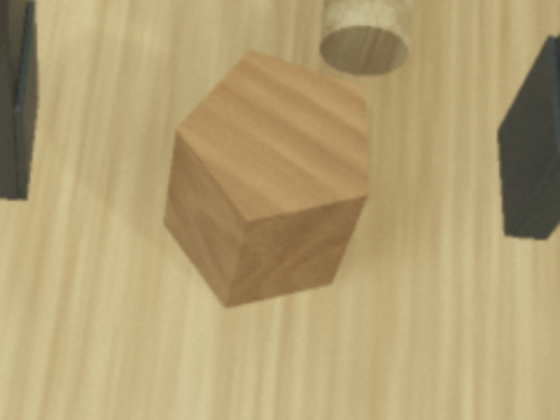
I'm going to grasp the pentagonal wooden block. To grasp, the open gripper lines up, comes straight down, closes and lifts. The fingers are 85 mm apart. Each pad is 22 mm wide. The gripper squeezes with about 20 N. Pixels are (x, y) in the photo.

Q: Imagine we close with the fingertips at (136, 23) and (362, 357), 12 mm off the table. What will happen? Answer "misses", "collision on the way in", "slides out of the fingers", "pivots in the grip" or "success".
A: success
